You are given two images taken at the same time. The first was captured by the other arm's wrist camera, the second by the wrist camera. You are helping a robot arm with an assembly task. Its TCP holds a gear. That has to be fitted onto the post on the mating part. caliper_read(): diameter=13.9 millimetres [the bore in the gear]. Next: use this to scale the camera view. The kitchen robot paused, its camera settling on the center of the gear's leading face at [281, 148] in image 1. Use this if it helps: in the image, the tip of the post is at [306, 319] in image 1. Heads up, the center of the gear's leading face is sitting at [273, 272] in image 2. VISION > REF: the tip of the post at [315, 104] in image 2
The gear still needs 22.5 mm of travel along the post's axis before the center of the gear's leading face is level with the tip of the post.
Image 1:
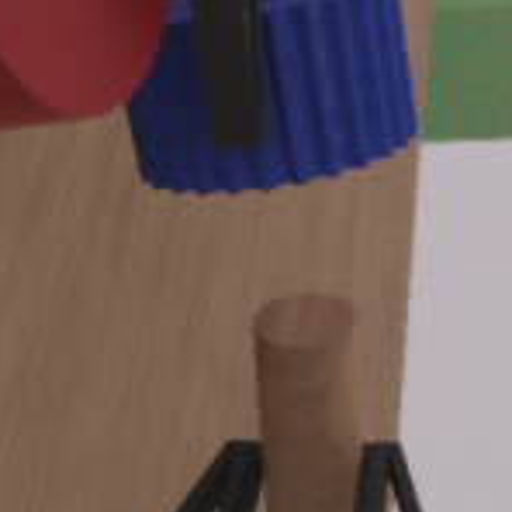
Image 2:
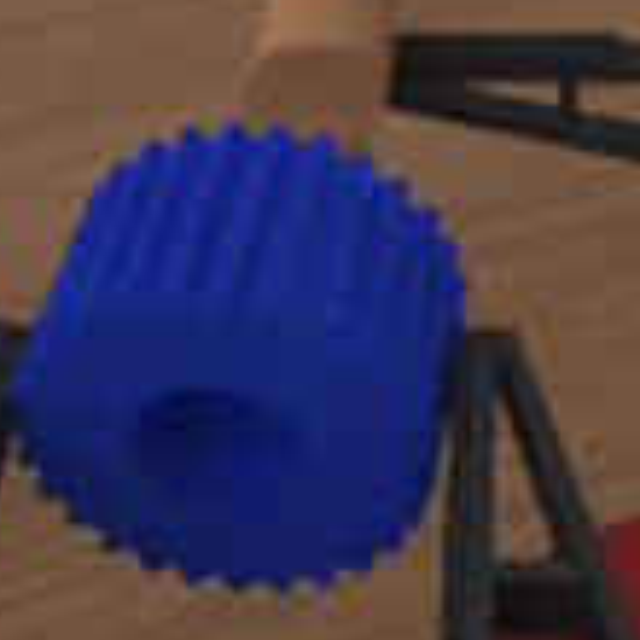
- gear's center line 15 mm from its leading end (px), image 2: [229, 413]
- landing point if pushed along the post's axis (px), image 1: [290, 312]
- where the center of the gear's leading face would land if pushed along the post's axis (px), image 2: [299, 123]
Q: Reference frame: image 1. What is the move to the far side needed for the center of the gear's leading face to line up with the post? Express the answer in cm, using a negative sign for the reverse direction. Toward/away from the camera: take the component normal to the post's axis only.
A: -0.18
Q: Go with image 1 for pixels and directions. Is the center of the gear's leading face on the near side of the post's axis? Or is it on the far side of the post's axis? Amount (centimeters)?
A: far side, 0.18 cm
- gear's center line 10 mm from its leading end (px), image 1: [266, 66]
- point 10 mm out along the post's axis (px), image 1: [302, 248]
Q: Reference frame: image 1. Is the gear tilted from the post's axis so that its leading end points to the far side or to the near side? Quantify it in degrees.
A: near side, 7.9°
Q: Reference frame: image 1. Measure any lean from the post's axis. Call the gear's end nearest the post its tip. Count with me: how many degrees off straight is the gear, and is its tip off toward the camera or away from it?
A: 7.9 degrees, toward the camera.
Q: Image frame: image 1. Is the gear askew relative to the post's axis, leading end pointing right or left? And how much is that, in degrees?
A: right, 6.7°
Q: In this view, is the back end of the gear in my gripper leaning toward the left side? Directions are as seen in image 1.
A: Yes
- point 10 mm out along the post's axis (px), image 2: [304, 165]
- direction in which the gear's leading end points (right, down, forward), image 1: [0.12, 0.95, 0.29]
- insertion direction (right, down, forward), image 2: [0.00, -0.41, 0.91]
